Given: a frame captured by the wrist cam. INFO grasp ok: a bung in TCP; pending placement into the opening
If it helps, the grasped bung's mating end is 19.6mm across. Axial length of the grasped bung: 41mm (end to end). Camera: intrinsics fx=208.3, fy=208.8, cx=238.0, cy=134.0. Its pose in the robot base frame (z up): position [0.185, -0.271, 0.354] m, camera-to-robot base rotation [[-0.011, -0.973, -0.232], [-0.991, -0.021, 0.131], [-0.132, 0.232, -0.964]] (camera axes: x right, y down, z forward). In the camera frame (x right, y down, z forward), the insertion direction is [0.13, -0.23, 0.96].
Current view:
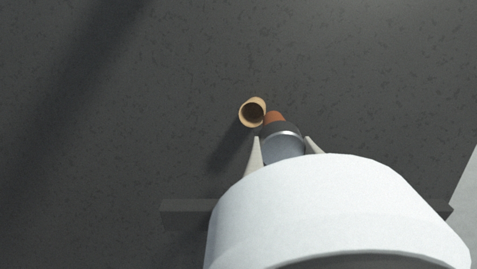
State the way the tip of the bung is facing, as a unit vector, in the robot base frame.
[0.31, 0.12, -0.94]

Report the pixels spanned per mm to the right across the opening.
1.2

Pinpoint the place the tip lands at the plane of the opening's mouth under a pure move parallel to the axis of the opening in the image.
[271, 115]

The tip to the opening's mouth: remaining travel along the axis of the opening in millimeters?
Hard to tell when looking along the axis: probably 14 to 33 mm. A side view would help.

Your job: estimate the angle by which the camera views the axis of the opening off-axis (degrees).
8.8 deg

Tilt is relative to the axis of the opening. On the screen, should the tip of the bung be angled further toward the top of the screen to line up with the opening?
No

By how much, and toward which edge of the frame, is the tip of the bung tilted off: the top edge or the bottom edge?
18.2° toward the top edge

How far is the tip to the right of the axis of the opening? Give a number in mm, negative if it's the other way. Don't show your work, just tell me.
17.0

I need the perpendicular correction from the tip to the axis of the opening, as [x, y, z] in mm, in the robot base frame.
[1.0, 17.0, 0.0]

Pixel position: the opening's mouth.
[252, 114]

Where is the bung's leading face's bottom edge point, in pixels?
[271, 128]

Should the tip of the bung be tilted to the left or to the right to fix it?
The tip should be tilted to the right.

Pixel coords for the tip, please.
[272, 119]

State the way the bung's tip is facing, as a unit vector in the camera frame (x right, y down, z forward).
[0.00, -0.52, 0.85]

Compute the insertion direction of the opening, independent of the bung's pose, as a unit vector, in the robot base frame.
[0.00, 0.00, -1.00]
